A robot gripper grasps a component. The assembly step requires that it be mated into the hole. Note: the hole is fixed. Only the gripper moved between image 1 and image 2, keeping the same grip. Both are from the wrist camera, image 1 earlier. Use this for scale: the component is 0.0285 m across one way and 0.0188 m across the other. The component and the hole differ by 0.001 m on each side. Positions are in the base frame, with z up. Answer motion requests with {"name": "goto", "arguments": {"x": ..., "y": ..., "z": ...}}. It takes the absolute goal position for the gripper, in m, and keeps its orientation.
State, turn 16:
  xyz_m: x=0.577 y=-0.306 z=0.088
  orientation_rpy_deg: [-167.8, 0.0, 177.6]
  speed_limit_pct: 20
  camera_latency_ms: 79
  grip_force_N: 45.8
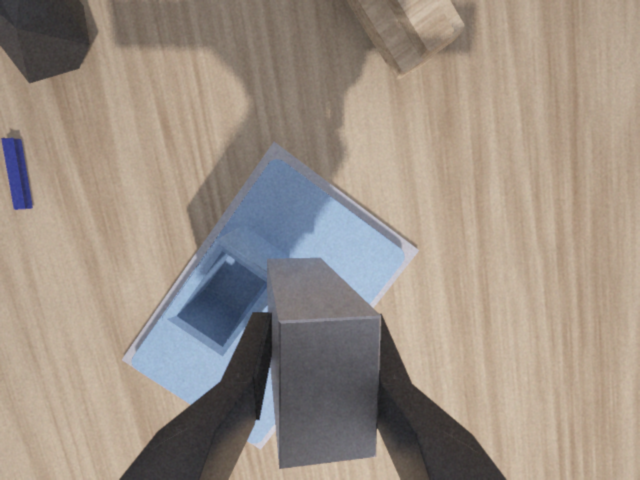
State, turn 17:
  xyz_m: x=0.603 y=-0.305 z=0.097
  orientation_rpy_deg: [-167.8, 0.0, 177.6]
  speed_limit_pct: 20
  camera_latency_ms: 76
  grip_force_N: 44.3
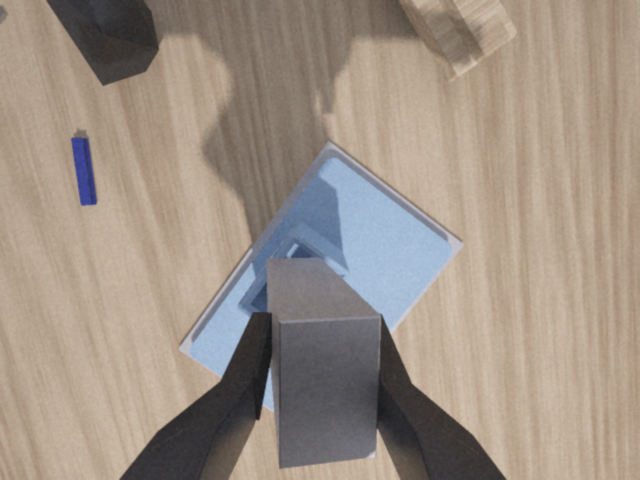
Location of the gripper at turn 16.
x=0.577 y=-0.306 z=0.088

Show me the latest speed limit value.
20%

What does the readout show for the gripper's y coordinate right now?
-0.305 m

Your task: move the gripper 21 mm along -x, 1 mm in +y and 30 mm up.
{"name": "goto", "arguments": {"x": 0.582, "y": -0.304, "z": 0.127}}
